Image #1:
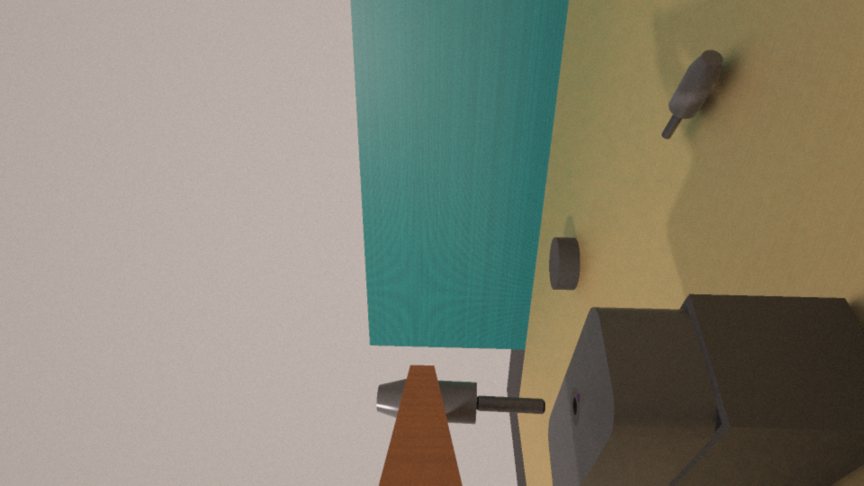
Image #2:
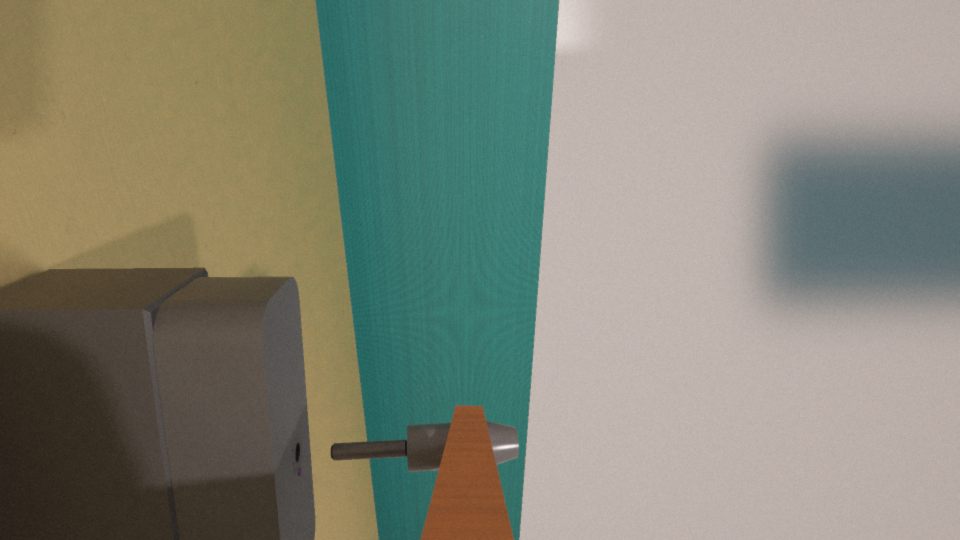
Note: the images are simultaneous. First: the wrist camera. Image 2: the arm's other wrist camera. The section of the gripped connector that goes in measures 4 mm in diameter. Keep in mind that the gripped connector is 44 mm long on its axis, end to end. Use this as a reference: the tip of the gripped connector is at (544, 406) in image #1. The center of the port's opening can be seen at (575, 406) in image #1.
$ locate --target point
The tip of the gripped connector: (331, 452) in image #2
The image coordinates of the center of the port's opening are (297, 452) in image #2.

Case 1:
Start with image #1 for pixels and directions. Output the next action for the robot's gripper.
It's lined up and straight, so slide it straight in.
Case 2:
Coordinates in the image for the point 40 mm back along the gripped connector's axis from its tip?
(393, 398)
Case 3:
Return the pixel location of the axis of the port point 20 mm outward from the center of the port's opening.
(498, 404)
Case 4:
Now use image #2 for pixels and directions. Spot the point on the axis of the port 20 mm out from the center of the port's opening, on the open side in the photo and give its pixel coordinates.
(382, 450)
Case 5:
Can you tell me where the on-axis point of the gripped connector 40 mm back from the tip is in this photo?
(500, 443)
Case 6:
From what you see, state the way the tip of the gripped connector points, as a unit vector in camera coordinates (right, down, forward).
[-1.00, 0.04, -0.06]
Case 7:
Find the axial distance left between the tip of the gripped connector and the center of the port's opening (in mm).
8.0 mm
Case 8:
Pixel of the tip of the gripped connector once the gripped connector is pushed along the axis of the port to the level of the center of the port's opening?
(297, 452)
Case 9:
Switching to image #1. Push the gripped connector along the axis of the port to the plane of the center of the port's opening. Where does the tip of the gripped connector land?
(575, 407)
